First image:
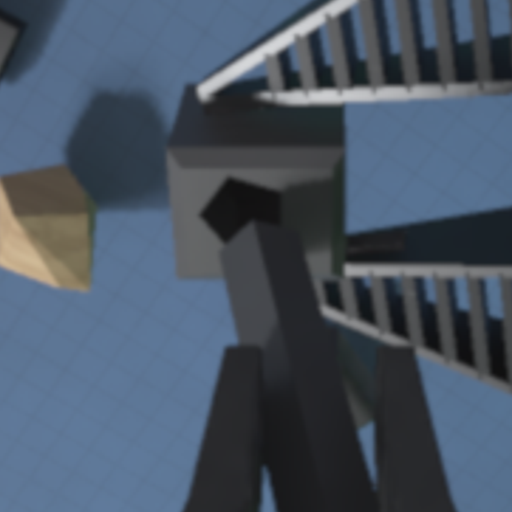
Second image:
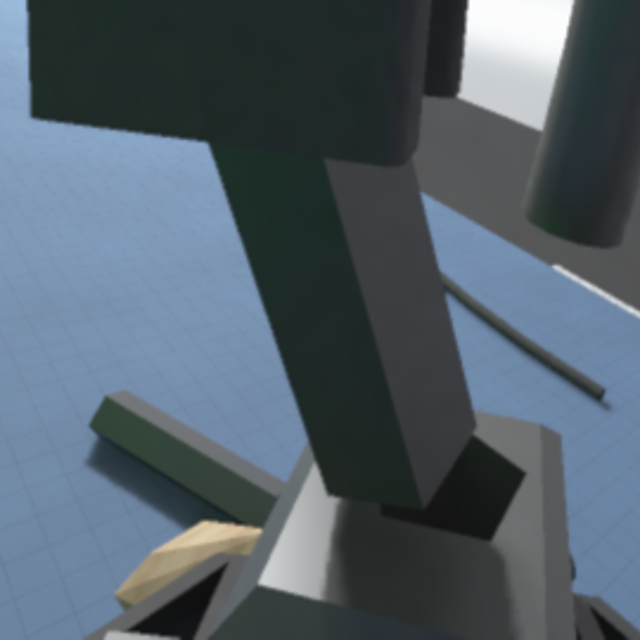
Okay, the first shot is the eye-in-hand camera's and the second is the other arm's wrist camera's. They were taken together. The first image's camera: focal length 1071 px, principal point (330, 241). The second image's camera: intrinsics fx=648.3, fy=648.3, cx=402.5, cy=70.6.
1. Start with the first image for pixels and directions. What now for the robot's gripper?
Tilt the grasped piece's back end 14° left and 14° to the near side, pivoting on its tip. Twist it 8° counterclockwise, as seen from its back end. Shift the grasped piece 3.4 mm left and 3.8 mm to the near side. Then push it straight in.
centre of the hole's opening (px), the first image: (244, 215)
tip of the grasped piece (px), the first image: (260, 250)
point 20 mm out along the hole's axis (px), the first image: (235, 277)
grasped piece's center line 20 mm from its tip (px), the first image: (284, 342)
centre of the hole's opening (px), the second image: (445, 474)
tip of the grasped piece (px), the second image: (396, 440)
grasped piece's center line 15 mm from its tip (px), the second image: (354, 294)
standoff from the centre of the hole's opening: 4.4 mm
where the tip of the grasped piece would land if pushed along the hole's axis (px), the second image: (392, 487)
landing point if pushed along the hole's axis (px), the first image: (262, 237)

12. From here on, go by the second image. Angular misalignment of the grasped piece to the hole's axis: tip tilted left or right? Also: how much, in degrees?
right, 16°

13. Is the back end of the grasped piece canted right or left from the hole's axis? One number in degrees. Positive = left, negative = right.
16
